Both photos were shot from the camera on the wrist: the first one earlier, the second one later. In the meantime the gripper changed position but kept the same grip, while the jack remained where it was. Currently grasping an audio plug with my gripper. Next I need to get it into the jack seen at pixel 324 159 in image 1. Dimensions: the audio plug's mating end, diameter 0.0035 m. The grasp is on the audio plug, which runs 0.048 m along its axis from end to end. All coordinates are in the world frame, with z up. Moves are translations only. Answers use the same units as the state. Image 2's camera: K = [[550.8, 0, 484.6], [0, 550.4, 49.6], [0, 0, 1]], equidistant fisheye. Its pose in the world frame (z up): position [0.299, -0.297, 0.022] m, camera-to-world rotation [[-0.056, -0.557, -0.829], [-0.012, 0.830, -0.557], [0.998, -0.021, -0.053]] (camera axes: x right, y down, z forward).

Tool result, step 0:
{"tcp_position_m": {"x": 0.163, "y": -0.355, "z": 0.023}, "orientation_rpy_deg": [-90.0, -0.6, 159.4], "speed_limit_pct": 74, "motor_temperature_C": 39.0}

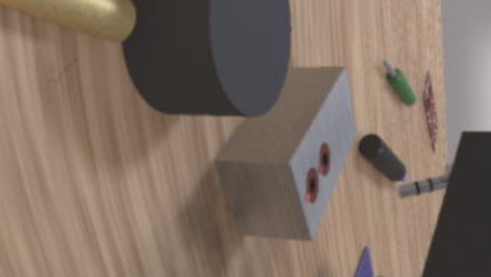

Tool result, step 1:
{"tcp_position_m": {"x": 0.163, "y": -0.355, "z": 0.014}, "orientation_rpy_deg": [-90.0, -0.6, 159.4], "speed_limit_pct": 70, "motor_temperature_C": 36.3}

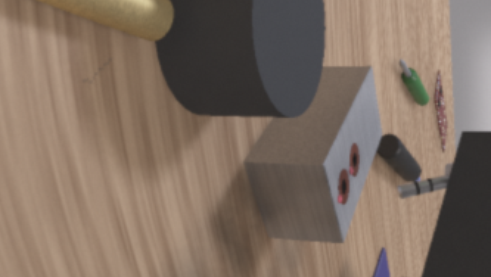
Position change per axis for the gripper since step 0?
{"x": 0.000, "y": 0.000, "z": -0.009}
